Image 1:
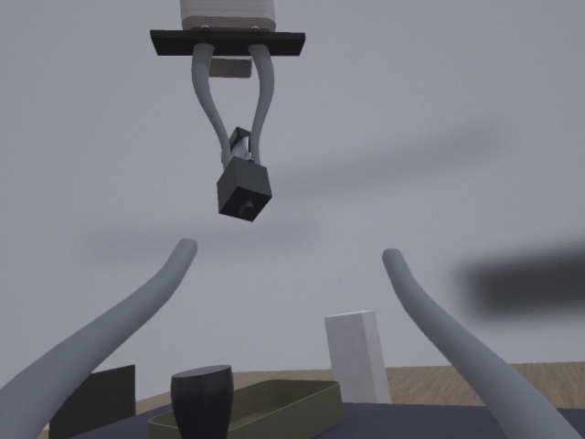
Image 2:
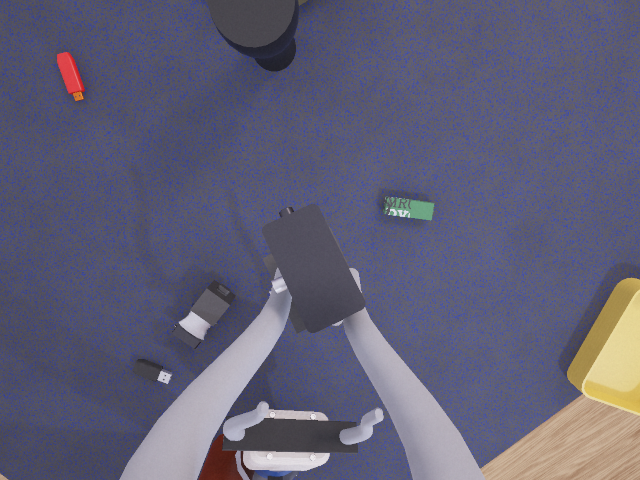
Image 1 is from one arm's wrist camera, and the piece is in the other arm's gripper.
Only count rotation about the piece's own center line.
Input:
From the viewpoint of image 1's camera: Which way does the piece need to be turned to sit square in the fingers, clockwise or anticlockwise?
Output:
Anticlockwise
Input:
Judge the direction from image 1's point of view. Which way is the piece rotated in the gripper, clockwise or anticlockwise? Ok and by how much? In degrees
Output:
Clockwise, 28°
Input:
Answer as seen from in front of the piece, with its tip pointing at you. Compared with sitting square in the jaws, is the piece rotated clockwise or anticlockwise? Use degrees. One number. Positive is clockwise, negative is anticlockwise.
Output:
28
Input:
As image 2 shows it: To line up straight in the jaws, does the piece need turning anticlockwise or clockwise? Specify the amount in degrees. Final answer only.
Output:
Clockwise, 28°
